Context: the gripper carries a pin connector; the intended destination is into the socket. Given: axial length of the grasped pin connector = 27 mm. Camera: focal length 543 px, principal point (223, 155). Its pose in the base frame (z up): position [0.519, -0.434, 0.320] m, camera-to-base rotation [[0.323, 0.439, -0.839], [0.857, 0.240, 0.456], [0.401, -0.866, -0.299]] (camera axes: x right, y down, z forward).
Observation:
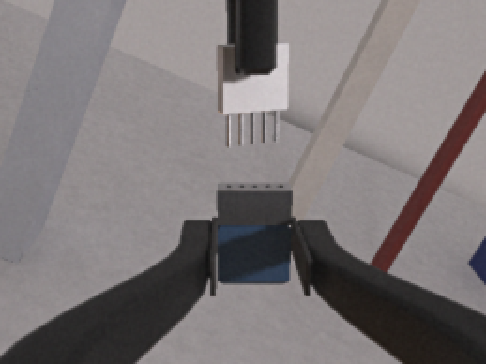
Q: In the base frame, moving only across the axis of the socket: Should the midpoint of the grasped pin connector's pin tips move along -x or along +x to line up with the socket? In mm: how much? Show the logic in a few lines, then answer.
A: Move right ≈ 0.6 mm, along [0.38, 0.83, 0.41]
Move farther from the camera ≈ -5.5 mm, along [-0.90, 0.43, -0.06]
x: 0.6 × 0.38 + -5.5 × -0.9 = 5.2 mm
Answer: +x, 5.2 mm

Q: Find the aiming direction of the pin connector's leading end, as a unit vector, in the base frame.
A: [0.19, 0.37, -0.91]

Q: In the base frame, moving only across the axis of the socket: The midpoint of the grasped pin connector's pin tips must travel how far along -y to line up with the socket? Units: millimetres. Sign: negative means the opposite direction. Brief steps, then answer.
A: Move right ≈ 0.6 mm, along [0.38, 0.83, 0.41]
Move farther from the camera ≈ -5.5 mm, along [-0.90, 0.43, -0.06]
y: 0.6 × 0.83 + -5.5 × 0.43 = -1.9 mm
Answer: 1.9

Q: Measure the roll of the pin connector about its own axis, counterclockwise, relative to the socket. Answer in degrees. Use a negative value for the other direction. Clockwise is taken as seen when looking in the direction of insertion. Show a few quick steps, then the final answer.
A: Across its leading end, its midline runs from (226, 146) to (278, 140)
Matched to the socket, that would run from (224, 144) to (280, 143)
So it's rolled about 21° counterclockwise
Answer: 21

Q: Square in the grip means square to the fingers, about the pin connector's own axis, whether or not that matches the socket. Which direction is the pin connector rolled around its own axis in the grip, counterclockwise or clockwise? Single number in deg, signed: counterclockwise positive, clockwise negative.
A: 13

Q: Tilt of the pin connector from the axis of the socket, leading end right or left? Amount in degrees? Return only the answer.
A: Right, 1 degree

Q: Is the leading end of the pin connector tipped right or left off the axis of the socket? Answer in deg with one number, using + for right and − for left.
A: 1

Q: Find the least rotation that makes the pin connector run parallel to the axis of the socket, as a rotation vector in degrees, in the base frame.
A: [-1, -1, -1]
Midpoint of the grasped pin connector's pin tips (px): (252, 143)
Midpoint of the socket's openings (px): (254, 186)
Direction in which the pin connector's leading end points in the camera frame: [0.01, 0.96, 0.28]
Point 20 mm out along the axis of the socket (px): (255, 112)

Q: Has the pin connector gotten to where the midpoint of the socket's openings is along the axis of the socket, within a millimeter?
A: No
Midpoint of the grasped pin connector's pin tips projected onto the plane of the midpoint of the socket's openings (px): (252, 180)
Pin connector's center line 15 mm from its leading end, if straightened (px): (253, 89)
